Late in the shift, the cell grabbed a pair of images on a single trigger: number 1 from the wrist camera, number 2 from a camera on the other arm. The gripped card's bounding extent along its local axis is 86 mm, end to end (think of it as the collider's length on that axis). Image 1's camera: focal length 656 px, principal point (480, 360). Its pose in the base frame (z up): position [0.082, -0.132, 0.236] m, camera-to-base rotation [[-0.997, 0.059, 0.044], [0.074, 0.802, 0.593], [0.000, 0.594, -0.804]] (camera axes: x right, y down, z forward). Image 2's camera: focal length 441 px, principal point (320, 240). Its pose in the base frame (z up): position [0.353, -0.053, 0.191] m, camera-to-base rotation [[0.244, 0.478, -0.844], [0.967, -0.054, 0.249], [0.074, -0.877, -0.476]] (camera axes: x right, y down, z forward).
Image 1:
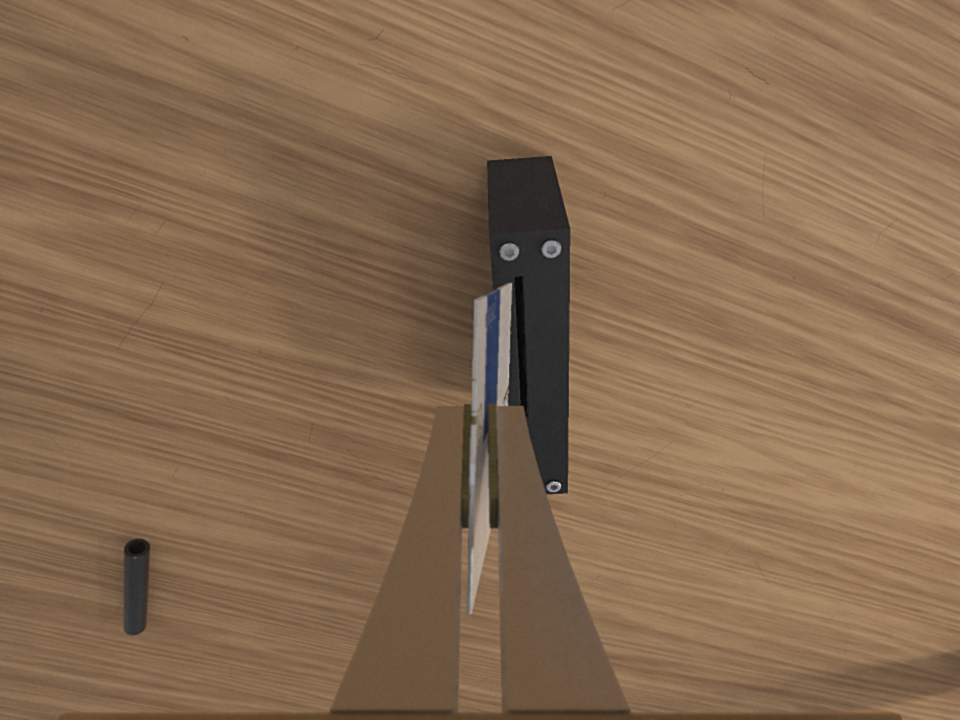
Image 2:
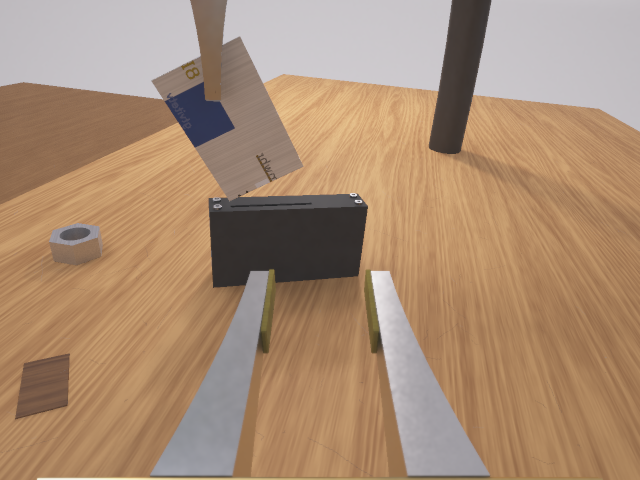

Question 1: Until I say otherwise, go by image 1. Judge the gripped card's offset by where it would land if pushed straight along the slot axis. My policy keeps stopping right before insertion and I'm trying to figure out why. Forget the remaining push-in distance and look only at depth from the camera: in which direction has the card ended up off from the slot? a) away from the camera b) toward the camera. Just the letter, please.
b

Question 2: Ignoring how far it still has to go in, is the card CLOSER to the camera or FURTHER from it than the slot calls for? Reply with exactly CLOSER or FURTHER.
CLOSER

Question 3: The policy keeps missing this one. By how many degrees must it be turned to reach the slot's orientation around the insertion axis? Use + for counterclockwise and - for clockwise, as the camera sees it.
4°

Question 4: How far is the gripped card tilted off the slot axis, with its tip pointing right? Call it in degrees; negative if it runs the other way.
4

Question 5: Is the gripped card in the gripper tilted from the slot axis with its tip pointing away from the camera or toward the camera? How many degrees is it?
Away, 28 degrees

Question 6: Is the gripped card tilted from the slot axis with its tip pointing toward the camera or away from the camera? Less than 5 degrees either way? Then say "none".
Away
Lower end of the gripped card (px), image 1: (507, 374)
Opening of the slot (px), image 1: (521, 352)
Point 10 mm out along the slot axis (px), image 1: (523, 371)
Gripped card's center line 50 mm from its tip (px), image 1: (492, 413)
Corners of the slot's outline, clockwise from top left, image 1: (514, 277), (522, 276), (528, 417), (521, 418)
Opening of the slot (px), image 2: (272, 204)
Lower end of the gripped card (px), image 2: (266, 183)
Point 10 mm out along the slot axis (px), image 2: (272, 191)
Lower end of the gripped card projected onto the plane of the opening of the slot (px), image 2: (266, 208)
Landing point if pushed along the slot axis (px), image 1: (505, 341)

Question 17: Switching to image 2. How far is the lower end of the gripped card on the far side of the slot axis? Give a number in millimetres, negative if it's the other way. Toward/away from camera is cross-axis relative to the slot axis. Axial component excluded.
-6

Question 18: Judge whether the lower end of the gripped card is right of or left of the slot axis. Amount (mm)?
Left, 4 mm

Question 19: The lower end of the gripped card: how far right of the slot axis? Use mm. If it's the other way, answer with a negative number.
-4

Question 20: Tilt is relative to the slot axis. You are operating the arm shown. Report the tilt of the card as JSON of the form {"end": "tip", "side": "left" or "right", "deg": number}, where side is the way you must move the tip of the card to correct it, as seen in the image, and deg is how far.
{"end": "tip", "side": "left", "deg": 27}
